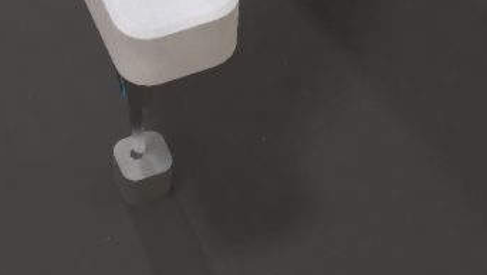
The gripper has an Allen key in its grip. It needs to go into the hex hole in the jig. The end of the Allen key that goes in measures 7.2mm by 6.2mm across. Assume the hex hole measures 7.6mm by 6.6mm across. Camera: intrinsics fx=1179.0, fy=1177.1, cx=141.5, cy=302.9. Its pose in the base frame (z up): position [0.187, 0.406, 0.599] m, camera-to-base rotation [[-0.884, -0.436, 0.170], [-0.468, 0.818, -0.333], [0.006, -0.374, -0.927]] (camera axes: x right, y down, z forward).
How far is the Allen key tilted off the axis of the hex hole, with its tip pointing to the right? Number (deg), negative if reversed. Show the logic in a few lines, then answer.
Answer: Tip at (140, 148)
30 mm back along its center line: (136, 119)
If it were straight, that would be at (140, 120)
The difference has a component of 4.2 px to the left
At about 1.91 px/mm, that's 4.2 / 1.91 = 2.2 mm
Its top leans asin(2.2 / 30) = 4° that way, so its tip points to the right
Answer: +4
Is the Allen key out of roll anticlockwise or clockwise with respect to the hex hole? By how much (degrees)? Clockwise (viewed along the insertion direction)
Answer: Can't tell exactly from this view: probably between 20 deg clockwise and 9 deg anticlockwise. I'd look again from closer, or from another side.
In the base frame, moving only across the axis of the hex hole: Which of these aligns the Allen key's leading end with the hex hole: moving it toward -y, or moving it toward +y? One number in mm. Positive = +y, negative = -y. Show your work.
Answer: Move to the right ≈ -1.9 mm, along [-0.89, -0.46, 0.00]
Move further from the camera ≈ -1.4 mm, along [0.46, -0.89, 0.00]
y: -1.9 × -0.46 + -1.4 × -0.89 = 2.1 mm
Answer: +2.1
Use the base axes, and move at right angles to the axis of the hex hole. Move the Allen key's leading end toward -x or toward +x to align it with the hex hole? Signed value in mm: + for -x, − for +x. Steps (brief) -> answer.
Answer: Move to the right ≈ -1.9 mm, along [-0.89, -0.46, 0.00]
Move further from the camera ≈ -1.4 mm, along [0.46, -0.89, 0.00]
x: -1.9 × -0.89 + -1.4 × 0.46 = 1.0 mm
Answer: -1.0
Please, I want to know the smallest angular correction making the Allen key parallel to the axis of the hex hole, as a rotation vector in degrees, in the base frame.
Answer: [1, -4, 0]
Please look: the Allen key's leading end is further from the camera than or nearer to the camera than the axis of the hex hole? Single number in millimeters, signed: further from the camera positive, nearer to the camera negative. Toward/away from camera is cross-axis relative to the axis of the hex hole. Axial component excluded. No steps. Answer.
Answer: +1.4
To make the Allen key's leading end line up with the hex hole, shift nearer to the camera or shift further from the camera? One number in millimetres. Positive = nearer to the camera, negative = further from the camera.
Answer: +1.4
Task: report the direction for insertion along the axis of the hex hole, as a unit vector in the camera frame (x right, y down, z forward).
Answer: [-0.01, 0.37, 0.93]
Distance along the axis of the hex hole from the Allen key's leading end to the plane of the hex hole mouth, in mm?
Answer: 3.3 mm
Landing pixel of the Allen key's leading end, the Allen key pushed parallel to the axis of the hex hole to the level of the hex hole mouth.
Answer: (140, 151)
